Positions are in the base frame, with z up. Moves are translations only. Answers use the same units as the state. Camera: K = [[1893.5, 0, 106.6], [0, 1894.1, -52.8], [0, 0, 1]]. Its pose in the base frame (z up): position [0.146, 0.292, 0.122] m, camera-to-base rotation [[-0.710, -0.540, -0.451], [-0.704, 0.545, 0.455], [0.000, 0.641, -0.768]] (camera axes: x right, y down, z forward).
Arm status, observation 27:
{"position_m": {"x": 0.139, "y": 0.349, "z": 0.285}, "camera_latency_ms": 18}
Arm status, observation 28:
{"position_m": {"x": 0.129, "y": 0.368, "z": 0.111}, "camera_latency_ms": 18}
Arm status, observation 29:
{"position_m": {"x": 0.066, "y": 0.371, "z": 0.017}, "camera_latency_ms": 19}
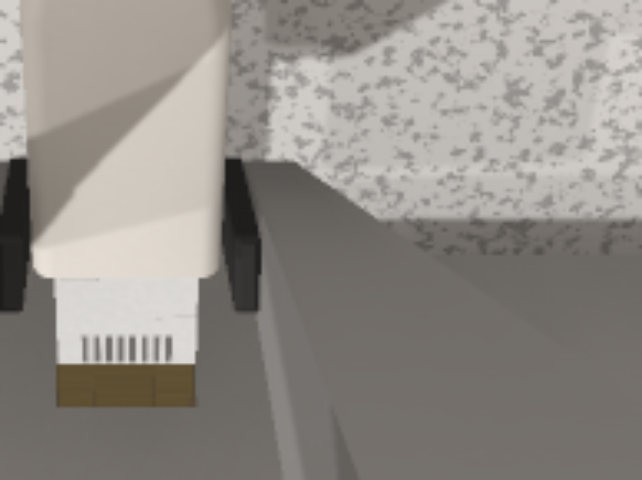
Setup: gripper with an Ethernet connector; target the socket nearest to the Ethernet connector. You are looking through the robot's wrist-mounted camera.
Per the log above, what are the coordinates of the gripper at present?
{"x": 0.066, "y": 0.371, "z": 0.017}
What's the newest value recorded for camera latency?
19 ms
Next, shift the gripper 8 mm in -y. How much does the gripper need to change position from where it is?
{"x": 0.000, "y": -0.008, "z": 0.000}
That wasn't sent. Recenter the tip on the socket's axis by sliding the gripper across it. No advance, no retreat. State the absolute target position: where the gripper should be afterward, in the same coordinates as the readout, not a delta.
{"x": 0.066, "y": 0.371, "z": 0.017}
